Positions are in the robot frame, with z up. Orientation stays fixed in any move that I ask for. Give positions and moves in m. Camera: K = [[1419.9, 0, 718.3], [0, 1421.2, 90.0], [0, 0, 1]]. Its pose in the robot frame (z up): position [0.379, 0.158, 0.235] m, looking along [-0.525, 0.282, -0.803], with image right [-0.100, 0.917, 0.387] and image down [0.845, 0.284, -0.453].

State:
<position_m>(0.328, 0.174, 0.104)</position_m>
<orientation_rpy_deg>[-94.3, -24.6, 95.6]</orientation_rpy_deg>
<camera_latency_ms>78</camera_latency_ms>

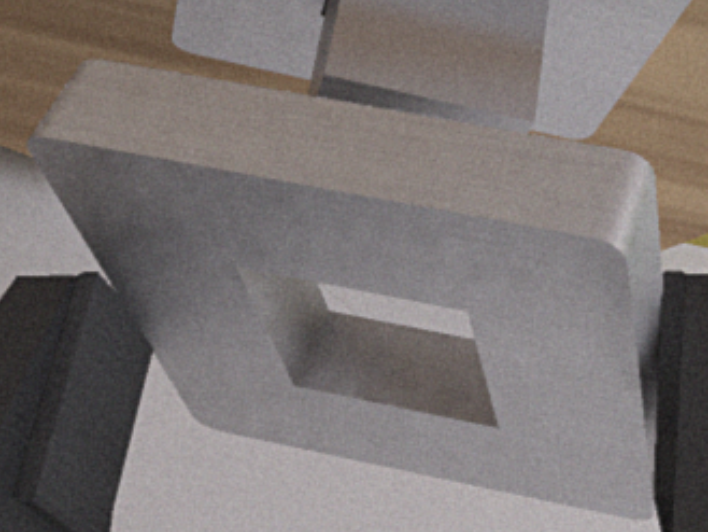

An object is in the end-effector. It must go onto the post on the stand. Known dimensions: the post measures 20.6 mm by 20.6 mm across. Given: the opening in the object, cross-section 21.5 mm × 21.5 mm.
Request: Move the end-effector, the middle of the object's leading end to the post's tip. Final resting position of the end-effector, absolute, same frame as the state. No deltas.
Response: (0.314, 0.171, 0.103)
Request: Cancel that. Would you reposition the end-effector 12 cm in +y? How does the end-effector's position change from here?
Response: (0.000, 0.120, 0.000)
